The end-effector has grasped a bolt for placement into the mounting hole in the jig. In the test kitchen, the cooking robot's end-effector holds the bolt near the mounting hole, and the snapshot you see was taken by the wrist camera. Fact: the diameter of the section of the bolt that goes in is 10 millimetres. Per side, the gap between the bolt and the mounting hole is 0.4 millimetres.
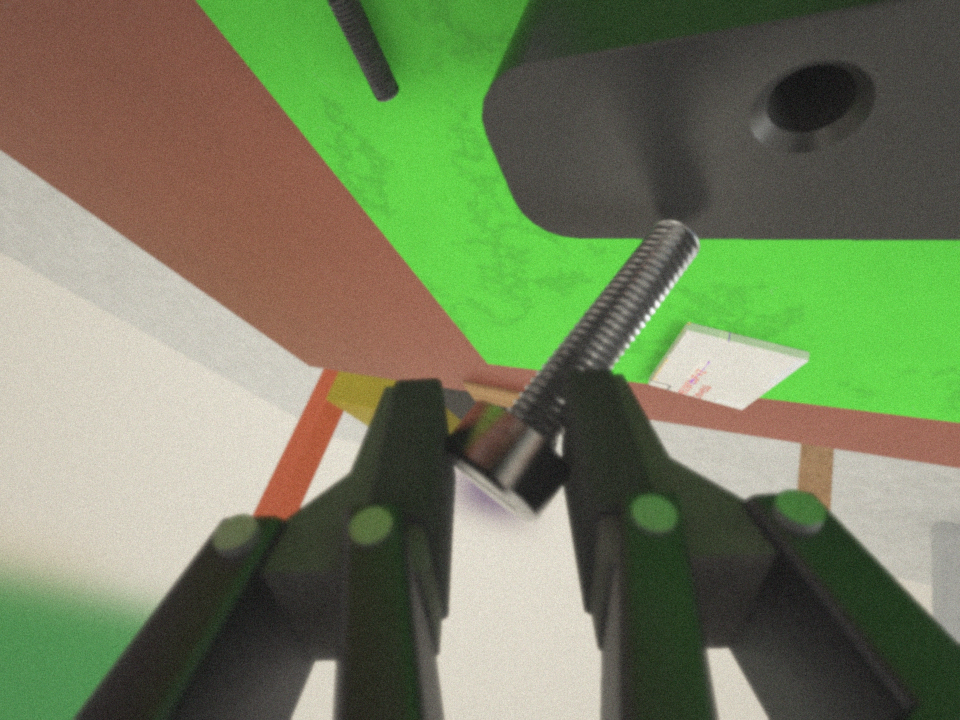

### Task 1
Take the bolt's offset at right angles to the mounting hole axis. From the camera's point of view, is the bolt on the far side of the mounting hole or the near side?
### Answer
The far side

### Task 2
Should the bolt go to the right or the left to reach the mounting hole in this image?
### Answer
The right

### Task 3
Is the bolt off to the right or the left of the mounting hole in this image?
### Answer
The left

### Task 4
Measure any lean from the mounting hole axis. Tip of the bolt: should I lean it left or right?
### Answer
Left.

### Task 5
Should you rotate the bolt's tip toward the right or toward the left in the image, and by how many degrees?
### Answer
Toward the left, 19.8°
